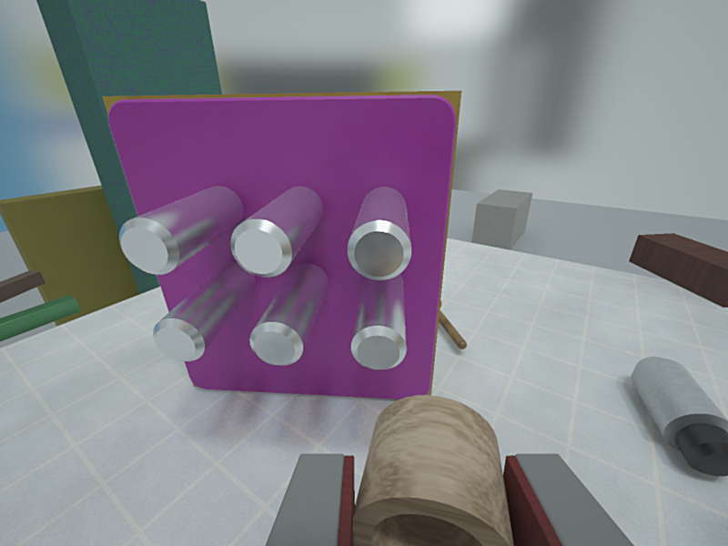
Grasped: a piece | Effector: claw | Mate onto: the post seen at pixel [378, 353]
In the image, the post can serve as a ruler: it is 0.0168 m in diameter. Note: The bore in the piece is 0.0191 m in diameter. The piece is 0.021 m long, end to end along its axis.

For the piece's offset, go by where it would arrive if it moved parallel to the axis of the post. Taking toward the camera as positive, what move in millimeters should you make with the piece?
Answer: 2.0 mm
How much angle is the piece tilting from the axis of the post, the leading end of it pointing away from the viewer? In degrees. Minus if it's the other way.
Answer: 2
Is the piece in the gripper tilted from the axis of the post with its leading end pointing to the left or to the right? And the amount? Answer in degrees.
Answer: 8° right
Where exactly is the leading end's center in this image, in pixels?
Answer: [433, 441]
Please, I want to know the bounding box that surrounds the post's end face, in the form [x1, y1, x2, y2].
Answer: [357, 335, 399, 369]
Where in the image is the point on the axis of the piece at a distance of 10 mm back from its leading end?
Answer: [431, 484]
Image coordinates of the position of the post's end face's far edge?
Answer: [379, 369]
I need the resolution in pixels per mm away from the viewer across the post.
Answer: 2.7
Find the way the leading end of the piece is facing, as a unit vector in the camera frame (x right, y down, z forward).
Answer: [0.22, -0.40, 0.89]
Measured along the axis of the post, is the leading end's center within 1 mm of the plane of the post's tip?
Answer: no
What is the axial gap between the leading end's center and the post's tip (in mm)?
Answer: 27.6
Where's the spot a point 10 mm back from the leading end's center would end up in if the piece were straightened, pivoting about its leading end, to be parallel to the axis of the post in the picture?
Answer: [439, 486]
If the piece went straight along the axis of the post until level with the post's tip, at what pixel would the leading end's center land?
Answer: [424, 358]
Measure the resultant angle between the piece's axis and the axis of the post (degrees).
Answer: 9
